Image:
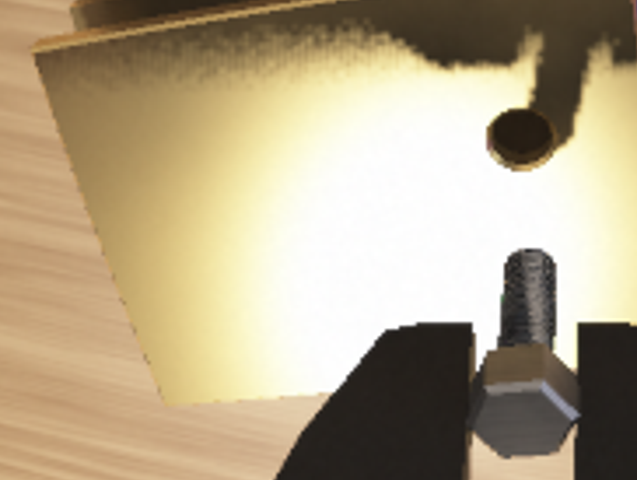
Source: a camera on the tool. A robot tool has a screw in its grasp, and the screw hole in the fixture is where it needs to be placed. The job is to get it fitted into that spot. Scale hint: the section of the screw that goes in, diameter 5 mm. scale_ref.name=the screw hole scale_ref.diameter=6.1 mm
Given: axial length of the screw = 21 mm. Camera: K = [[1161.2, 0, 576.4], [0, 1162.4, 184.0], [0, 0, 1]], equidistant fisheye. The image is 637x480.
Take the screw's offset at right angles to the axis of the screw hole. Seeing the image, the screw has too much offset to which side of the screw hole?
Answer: The right

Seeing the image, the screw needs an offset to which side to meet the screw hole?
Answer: The left

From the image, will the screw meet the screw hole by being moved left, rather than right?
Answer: Yes

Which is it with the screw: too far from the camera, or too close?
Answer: Too far from the camera, 7 mm.
